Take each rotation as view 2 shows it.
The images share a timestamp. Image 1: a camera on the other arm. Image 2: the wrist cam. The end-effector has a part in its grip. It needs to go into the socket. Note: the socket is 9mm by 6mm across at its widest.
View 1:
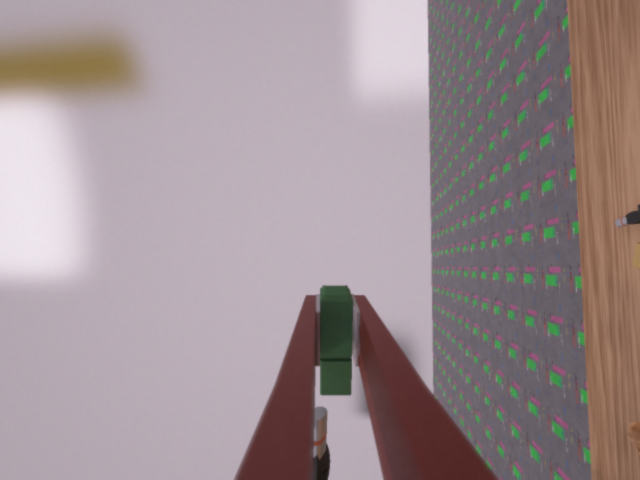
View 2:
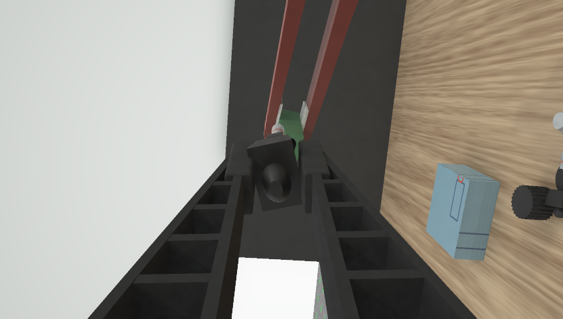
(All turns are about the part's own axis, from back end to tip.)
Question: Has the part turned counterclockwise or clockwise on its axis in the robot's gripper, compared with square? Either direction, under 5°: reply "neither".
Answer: Counterclockwise

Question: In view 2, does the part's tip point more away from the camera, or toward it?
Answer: Away
